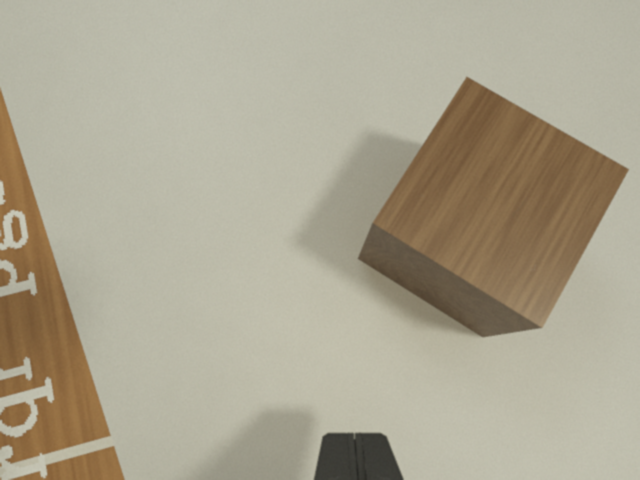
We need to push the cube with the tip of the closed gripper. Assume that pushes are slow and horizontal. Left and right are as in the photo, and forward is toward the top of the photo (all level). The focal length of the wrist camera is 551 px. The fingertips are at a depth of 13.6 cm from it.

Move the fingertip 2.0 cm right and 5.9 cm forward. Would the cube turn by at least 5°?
Yes.

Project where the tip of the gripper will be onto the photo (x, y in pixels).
[425, 206]

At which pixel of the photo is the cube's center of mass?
[475, 219]

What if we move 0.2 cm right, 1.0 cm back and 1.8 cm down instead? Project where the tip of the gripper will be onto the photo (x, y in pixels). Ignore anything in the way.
[357, 466]

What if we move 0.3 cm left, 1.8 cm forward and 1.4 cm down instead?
[340, 361]

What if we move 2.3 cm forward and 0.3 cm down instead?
[351, 341]

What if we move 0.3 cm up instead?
[354, 438]

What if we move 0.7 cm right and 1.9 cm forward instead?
[381, 360]
